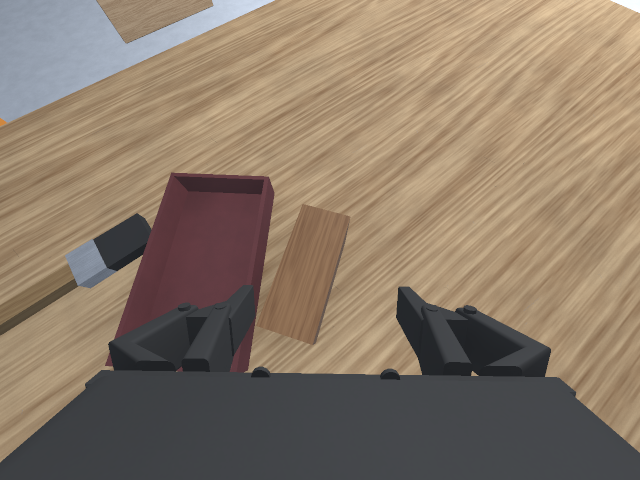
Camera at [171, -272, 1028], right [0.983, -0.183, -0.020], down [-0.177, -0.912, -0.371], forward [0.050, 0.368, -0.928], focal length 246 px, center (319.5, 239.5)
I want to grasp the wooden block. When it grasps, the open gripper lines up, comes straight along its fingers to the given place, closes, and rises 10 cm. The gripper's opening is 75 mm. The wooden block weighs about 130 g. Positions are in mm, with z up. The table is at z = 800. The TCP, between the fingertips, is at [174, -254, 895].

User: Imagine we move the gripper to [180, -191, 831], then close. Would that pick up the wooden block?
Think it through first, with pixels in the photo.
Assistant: Open fingertips: [275, 237] and [361, 237]
Their height above the table: 31 mm
Way in: clear.
The fingers overlap it by 39 mm from their tips.
Width at the pads: 52 mm
Once gripped, the pads press on it head-on.
Weight: about 130 g
Center of mass: [309, 276]
The pads can hold that.
Answer: Yes

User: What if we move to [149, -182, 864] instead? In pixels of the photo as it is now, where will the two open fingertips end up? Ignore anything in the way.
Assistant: [224, 217] and [324, 217]

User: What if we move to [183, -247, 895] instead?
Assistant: [270, 285] and [410, 286]
